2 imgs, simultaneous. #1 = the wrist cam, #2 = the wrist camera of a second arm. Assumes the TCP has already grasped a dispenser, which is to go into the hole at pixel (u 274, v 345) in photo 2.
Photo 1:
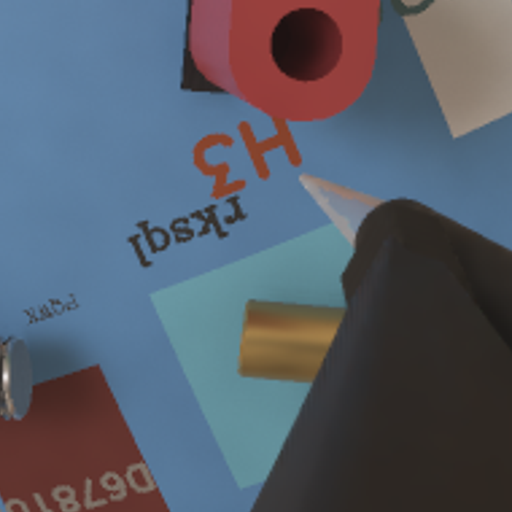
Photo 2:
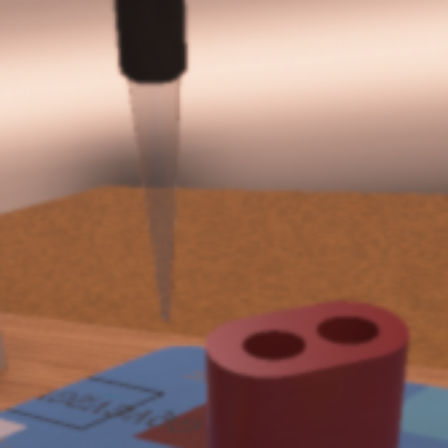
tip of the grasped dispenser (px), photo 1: [304, 178]
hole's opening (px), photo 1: [306, 44]
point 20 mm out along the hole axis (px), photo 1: [337, 49]
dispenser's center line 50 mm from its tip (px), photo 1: [421, 258]
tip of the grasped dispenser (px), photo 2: [166, 319]
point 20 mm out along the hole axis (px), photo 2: [275, 243]
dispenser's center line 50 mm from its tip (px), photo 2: [150, 17]
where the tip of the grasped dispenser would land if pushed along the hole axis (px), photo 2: [169, 364]
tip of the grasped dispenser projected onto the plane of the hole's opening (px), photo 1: [292, 169]

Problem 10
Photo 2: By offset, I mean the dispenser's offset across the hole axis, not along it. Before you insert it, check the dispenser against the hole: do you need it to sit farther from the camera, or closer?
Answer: Farther

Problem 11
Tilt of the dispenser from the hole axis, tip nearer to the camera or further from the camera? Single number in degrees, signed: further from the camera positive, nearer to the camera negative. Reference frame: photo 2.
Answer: +2.0

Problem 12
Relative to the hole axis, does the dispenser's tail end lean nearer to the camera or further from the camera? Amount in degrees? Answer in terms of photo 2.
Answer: nearer, 2.0°

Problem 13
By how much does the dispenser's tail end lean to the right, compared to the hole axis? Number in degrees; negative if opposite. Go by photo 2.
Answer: +0.2
